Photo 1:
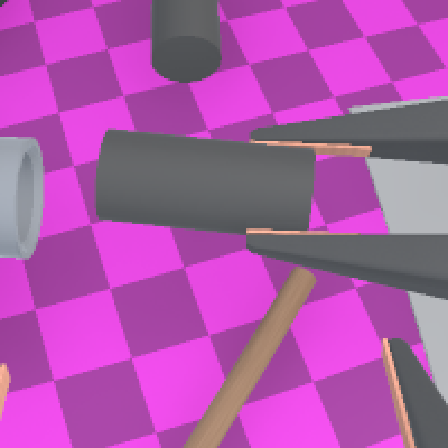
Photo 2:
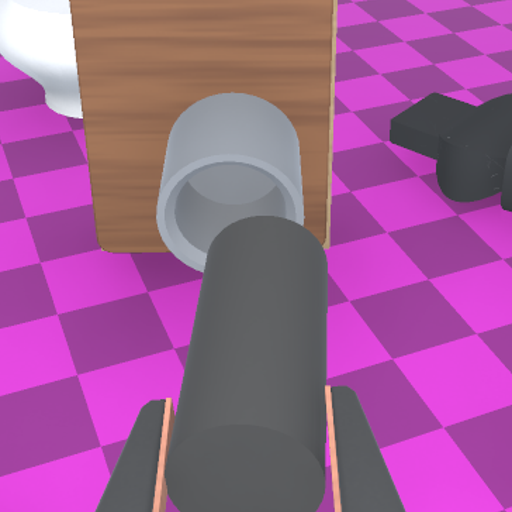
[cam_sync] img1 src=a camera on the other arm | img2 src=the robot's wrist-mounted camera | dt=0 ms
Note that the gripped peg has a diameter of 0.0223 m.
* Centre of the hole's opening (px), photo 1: [30, 198]
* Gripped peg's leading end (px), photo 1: [105, 174]
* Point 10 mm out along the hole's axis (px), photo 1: [70, 200]
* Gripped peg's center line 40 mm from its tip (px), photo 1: [269, 191]
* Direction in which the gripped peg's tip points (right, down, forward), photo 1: [-0.99, -0.10, 0.05]
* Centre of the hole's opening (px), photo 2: [230, 218]
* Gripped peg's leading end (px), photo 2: [266, 266]
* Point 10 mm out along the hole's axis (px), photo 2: [229, 247]
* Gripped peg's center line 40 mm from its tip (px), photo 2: [250, 430]
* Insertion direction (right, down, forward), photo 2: [-0.02, -0.50, 0.87]
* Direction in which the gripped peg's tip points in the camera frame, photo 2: [0.04, -0.49, 0.87]
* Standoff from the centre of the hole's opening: 18 mm
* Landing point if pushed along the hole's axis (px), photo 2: [266, 212]
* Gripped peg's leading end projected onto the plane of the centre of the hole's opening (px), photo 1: [34, 170]
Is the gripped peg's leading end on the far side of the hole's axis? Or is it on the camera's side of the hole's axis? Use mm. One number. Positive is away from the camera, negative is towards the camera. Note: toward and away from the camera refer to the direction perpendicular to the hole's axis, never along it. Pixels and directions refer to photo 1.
+3
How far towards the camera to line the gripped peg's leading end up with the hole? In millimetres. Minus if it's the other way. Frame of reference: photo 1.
+3
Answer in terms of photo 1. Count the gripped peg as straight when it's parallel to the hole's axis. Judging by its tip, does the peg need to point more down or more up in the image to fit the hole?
down
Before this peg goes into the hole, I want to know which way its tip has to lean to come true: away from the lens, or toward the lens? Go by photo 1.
Toward the lens
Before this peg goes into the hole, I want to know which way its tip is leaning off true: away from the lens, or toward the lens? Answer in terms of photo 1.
Away from the lens
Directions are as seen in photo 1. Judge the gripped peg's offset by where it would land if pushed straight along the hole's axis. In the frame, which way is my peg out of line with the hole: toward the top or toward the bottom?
top
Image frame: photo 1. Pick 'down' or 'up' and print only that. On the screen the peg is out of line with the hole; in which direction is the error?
up
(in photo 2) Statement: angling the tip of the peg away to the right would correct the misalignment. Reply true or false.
false
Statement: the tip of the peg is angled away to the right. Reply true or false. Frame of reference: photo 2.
true
